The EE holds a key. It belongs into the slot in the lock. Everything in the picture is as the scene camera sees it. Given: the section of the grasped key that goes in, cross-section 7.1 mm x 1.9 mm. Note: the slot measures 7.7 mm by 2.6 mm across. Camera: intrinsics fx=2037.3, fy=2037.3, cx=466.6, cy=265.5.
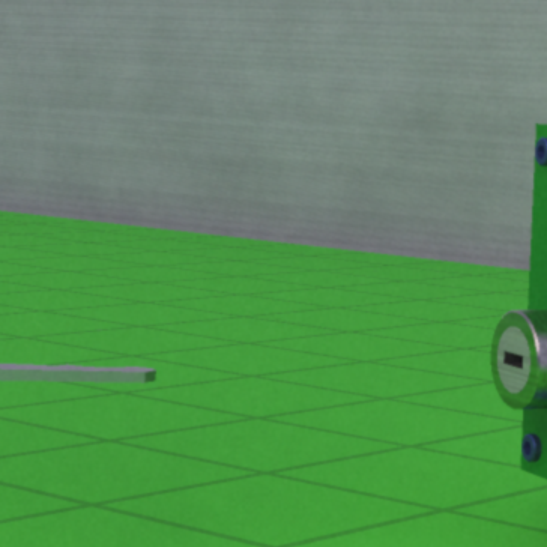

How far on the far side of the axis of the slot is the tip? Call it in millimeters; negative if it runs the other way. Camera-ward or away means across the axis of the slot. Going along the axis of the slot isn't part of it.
-0.7
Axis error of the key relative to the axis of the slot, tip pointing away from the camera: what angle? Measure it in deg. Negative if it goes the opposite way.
3
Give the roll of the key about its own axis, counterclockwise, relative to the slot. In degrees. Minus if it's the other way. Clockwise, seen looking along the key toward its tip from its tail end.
0
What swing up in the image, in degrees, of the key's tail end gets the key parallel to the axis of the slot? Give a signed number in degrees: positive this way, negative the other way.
-3
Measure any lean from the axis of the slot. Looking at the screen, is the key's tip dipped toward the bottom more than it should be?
Yes
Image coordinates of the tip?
[153, 374]
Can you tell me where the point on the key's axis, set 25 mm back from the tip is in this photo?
[17, 372]
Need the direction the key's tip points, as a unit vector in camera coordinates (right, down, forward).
[0.86, 0.04, 0.50]
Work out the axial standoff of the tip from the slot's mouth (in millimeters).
74.1 mm
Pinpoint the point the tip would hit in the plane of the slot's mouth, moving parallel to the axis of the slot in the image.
[515, 362]
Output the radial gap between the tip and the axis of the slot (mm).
0.9 mm
